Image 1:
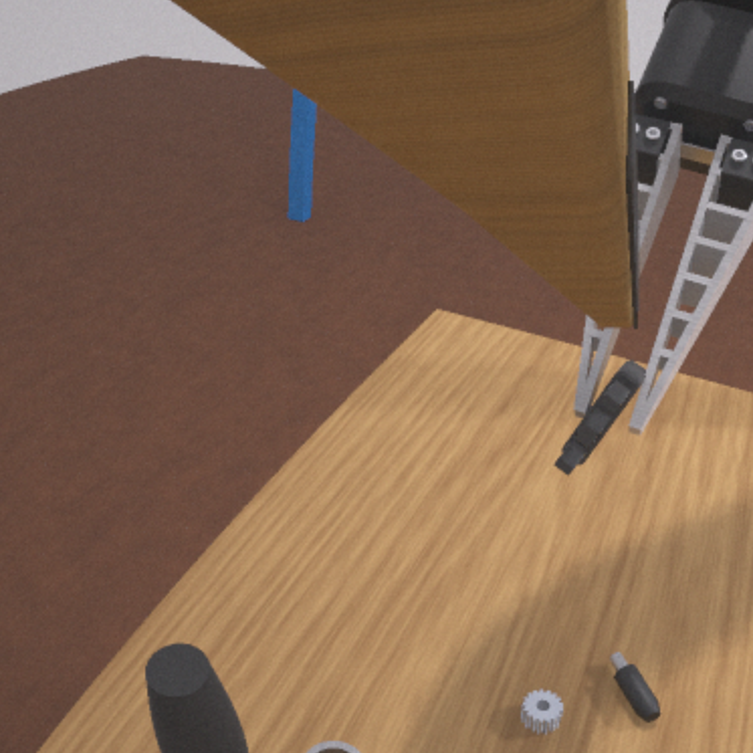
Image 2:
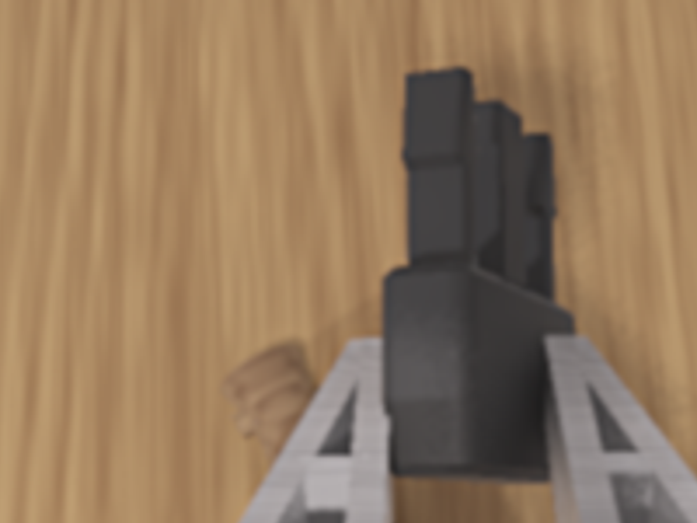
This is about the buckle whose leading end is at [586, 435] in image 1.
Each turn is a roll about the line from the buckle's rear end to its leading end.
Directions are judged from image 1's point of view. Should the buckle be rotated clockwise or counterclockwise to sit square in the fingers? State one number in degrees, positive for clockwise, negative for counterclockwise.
-21

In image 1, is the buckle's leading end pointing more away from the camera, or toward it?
Toward

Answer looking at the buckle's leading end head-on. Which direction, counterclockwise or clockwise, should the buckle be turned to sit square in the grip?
Counterclockwise
